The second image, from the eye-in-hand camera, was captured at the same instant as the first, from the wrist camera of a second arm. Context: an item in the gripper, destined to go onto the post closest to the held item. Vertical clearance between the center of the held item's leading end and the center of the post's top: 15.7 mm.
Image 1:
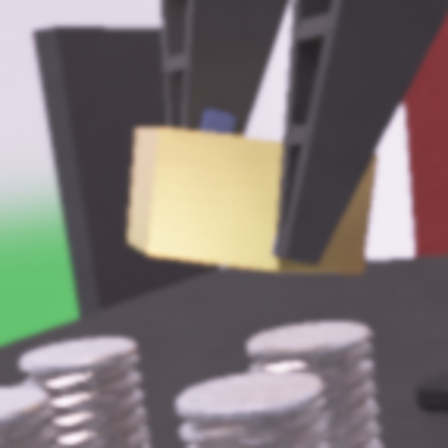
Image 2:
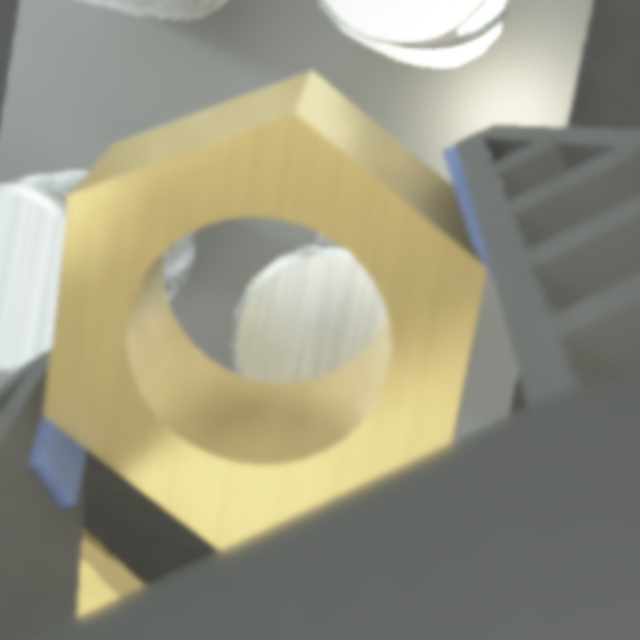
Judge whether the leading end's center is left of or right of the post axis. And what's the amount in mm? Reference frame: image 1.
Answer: left, 10.3 mm

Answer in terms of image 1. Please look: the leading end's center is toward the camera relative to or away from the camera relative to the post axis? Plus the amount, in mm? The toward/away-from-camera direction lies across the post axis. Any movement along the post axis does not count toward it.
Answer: toward, 2.5 mm

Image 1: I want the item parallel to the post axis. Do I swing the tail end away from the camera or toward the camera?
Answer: toward

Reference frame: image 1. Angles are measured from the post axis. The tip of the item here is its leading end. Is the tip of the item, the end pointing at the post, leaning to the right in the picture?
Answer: No

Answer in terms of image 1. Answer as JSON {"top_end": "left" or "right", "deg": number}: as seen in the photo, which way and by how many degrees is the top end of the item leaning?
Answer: {"top_end": "right", "deg": 12.9}
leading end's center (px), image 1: (243, 258)
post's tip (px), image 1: (308, 334)
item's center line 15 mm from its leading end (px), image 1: (251, 172)
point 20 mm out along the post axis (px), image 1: (296, 225)
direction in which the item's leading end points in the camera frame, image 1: [-0.11, 0.95, 0.28]
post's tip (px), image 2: (328, 347)
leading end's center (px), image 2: (278, 274)
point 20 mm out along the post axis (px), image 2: (304, 376)
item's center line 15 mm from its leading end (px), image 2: (263, 324)
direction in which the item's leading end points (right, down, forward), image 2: [0.10, -0.31, 0.94]
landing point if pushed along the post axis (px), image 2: (299, 261)
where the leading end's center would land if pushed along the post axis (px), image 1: (253, 343)

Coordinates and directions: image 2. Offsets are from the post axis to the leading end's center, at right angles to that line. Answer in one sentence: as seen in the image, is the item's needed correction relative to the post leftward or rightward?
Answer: Its needed correction is rightward.

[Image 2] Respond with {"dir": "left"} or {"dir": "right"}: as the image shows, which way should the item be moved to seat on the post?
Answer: {"dir": "right"}
